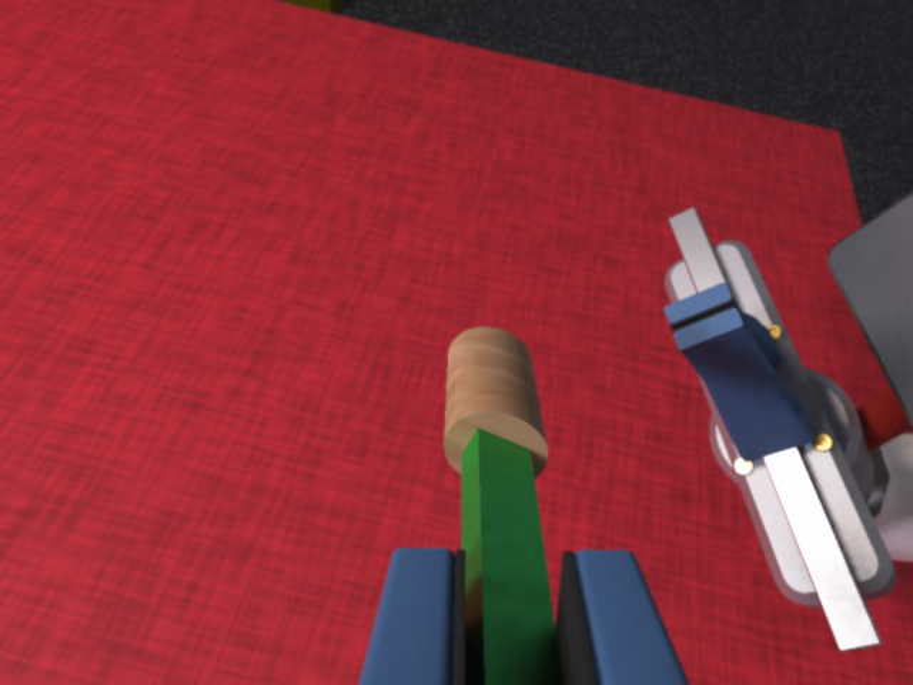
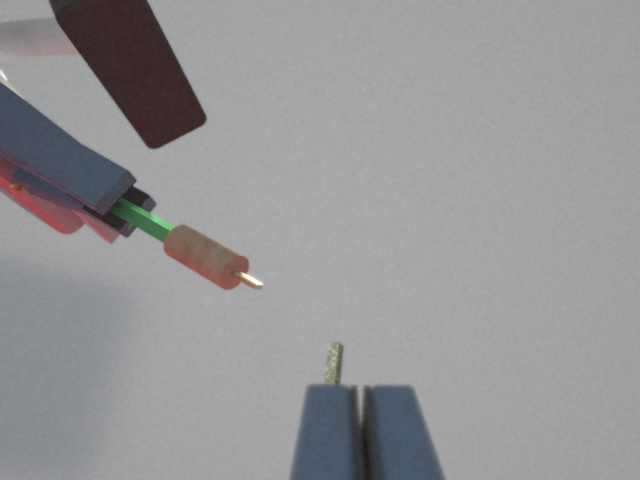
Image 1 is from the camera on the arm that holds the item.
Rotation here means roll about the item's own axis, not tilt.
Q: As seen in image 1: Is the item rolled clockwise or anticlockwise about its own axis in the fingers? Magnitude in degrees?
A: 26 degrees clockwise
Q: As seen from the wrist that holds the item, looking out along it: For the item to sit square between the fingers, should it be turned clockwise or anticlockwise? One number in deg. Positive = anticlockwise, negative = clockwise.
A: 26
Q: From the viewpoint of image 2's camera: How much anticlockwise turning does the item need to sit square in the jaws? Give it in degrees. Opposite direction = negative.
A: -26
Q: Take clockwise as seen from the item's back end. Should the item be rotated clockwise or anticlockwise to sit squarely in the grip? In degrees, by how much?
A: 26 degrees anticlockwise
